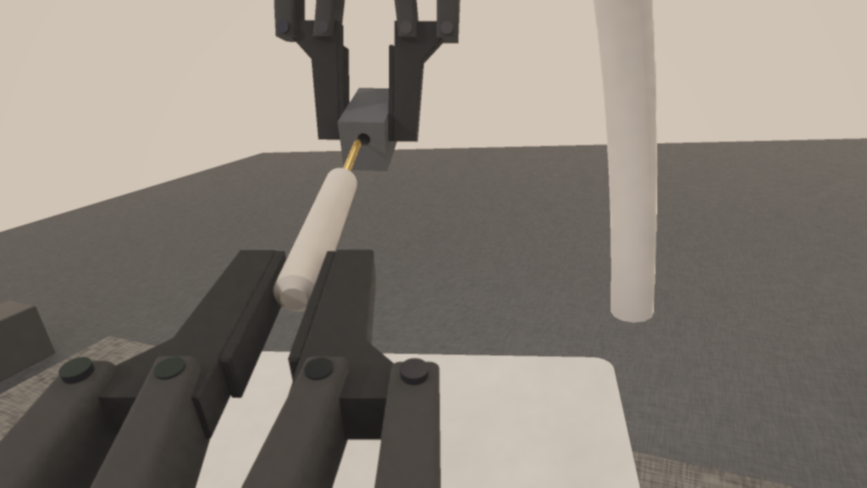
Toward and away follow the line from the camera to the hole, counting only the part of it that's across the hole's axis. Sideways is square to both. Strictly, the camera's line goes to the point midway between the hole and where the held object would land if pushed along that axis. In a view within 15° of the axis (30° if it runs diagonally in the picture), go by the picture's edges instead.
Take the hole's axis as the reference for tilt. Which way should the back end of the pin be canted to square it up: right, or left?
It should be canted left.
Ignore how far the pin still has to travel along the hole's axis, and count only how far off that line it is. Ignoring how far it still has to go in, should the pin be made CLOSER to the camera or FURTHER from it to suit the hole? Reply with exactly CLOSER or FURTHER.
CLOSER
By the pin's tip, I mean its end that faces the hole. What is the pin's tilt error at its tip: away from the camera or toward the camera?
The tip is off by 6° away from the camera.
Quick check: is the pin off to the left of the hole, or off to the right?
It's off to the left.
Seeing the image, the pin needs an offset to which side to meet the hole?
The right
